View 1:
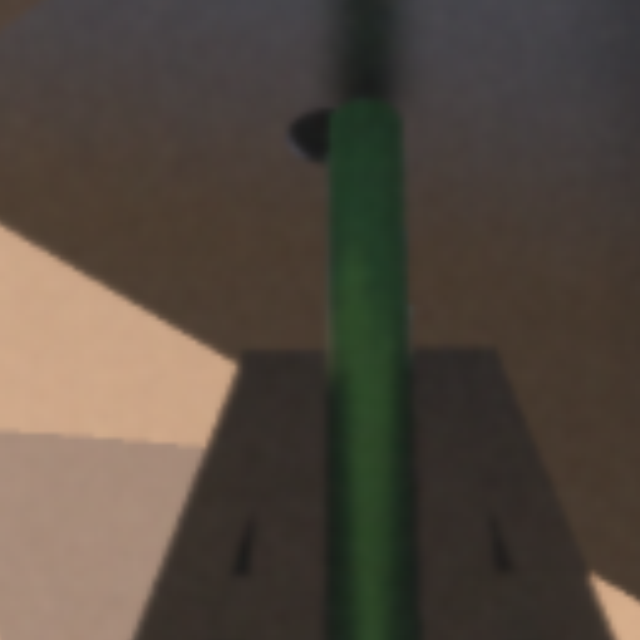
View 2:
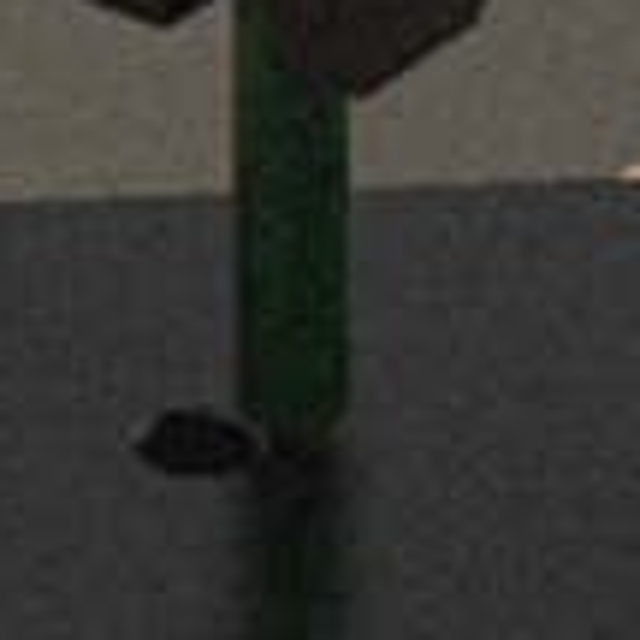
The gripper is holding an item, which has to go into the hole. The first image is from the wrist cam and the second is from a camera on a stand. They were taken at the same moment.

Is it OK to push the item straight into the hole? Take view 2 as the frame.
No. Shift the item 4 mm left and 1 mm toward the camera. Then slide it straight in.
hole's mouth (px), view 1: (327, 137)
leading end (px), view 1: (366, 116)
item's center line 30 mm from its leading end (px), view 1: (372, 591)
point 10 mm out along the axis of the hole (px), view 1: (325, 269)
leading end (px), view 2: (292, 414)
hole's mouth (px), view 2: (199, 441)
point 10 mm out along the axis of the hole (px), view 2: (198, 211)
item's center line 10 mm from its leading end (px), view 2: (291, 187)
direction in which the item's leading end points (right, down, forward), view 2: [0.04, 0.90, 0.43]
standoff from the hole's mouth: 1 mm
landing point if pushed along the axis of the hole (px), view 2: (292, 431)
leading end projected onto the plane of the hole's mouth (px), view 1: (366, 106)

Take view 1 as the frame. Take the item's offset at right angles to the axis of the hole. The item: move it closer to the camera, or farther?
Farther

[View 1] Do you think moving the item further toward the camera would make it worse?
Yes
